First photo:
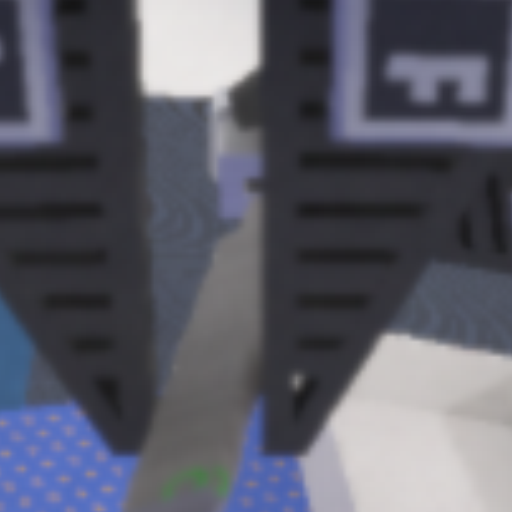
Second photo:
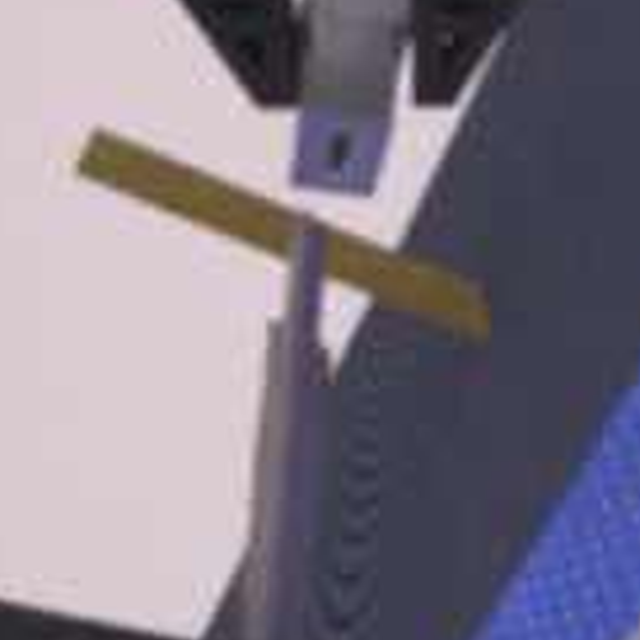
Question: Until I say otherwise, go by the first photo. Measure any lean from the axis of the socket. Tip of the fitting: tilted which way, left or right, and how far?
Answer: 8° to the right
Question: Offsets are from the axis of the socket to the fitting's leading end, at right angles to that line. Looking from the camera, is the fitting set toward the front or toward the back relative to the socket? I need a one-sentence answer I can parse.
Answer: It is set toward the front.
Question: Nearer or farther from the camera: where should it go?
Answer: farther
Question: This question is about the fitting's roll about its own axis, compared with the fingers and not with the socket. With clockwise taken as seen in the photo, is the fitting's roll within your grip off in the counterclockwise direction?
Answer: Yes
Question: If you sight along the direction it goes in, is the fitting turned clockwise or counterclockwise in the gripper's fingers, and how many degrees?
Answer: Counterclockwise, 26 degrees
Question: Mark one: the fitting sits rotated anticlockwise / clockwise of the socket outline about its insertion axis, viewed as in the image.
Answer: anticlockwise
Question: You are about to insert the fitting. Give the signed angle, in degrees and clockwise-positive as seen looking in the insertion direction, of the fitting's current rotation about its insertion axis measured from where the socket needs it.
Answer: -26°
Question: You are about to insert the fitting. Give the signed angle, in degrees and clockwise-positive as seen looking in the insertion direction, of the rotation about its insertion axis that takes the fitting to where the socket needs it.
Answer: +26°
